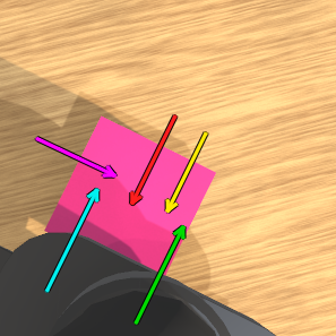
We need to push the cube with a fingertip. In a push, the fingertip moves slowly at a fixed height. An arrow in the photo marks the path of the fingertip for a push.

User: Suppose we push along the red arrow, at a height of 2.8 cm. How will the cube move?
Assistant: It slides along with almost no turn.

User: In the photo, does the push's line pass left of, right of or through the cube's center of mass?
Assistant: Through it

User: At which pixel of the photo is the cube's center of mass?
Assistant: [130, 203]

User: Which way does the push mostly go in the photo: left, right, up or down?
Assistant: down
